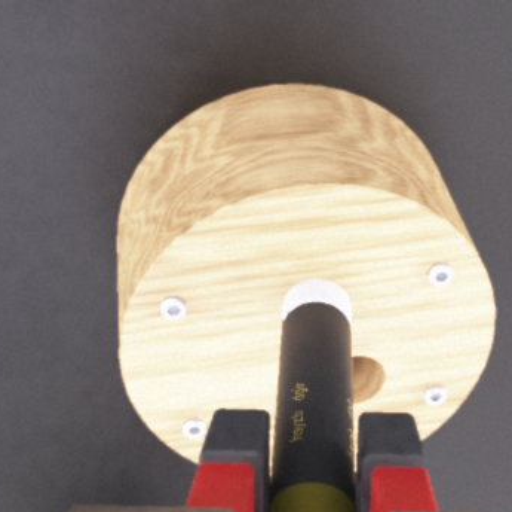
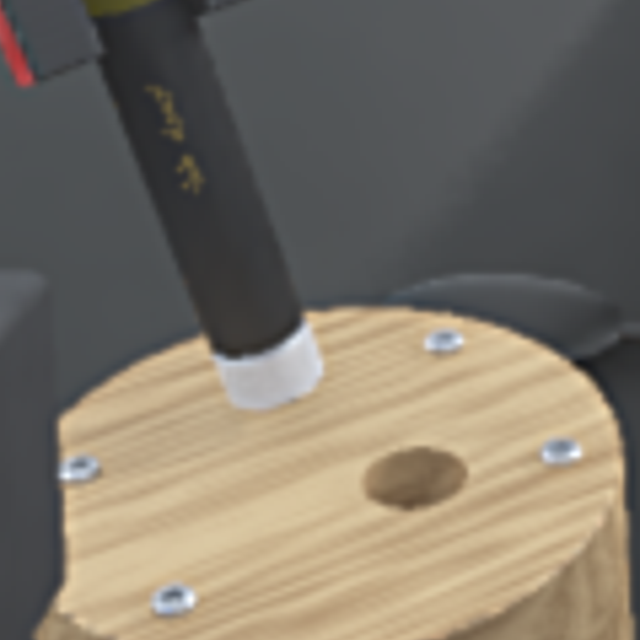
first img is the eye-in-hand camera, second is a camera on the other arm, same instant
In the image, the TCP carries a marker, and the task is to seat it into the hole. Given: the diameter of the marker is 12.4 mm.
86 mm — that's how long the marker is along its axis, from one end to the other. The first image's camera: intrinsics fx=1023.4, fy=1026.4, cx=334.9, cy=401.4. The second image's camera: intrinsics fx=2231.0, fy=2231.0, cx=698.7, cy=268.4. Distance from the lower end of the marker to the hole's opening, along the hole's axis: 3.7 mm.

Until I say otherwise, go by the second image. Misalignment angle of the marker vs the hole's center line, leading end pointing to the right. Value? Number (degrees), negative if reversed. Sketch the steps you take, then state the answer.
Leading end at (278, 386)
50 mm back along its center line: (144, 33)
If it were straight, that would be at (225, 23)
The difference has a component of 82.0 px to the left
At about 8.9 px/mm, that's 82.0 / 8.9 = 9.2 mm
Its back end leans asin(9.2 / 50) = 11° that way, so its leading end points to the right
Answer: 11
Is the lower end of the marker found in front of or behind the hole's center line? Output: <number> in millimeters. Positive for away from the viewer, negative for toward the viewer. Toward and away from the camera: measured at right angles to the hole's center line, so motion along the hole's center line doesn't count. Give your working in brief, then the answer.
The second image: leading end at (278, 386), hole at (414, 477)
The first image: leading end at (316, 305), hole at (354, 380)
Let g be the gap along the axis, d the offset away from the second image's camera, and s the offset to the right in the second image
s ≈ -15.0 mm
In the second image it looks 13.5 mm out along the axis: 0.81 g + 0.58 d + 0.02 s = 13.5
In the first image it looks -15.0 mm out along the axis: 0.67 g - 0.63 d + 0.39 s = -15.0
Solving: g = 3.8 mm, d = 18.5 mm
Answer: 18.5
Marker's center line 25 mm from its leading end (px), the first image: (314, 386)
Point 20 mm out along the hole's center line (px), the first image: (373, 449)
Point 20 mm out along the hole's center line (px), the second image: (399, 338)
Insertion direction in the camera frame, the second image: [0.02, 0.86, 0.51]
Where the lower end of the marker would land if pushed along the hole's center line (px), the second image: (281, 410)
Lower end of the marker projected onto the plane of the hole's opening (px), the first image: (313, 293)
